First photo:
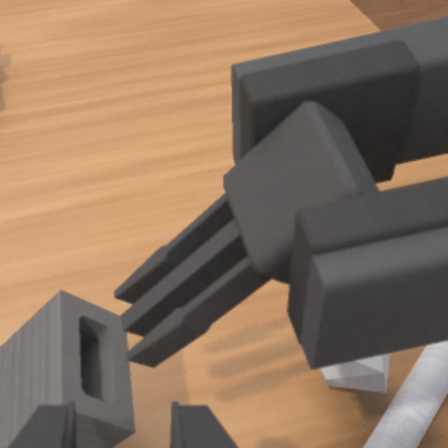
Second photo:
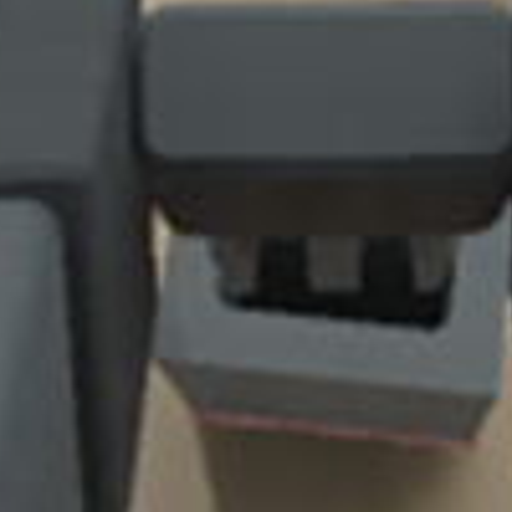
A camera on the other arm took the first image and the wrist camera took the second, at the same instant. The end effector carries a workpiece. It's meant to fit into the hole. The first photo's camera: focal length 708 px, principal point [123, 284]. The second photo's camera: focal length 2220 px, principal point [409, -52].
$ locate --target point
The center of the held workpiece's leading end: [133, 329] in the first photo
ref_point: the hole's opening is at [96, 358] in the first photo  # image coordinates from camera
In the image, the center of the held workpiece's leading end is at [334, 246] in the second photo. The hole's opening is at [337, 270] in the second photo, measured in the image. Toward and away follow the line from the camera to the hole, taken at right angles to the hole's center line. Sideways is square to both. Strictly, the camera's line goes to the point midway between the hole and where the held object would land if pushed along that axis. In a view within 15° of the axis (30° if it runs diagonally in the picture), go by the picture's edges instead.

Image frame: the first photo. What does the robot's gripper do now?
Turn the workpiece 7 degrees clockwise, as seen from its tail end. Then guide it straight in.

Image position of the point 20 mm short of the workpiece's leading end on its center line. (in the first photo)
[210, 265]

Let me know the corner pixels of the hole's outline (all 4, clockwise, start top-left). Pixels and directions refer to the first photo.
[78, 313], [110, 327], [116, 405], [81, 393]

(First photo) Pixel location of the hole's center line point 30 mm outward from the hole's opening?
[206, 269]

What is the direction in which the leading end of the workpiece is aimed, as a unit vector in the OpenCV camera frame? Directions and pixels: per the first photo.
[-0.62, 0.55, 0.56]

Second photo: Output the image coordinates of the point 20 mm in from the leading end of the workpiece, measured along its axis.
[333, 192]

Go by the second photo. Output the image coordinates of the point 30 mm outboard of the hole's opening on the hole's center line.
[331, 194]

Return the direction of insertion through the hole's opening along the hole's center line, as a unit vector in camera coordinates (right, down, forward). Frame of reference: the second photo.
[-0.02, 0.30, 0.95]

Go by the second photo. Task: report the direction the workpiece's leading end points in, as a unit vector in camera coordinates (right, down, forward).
[-0.03, 0.30, 0.95]

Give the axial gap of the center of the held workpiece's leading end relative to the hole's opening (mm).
10.9

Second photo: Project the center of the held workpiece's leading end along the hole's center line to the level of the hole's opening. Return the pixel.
[336, 270]

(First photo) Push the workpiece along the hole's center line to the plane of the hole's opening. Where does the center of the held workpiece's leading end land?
[97, 358]
